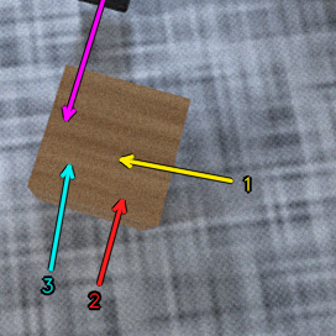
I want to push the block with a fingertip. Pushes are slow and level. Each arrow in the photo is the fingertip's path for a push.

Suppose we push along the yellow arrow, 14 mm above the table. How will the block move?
It slides along with almost no turn.
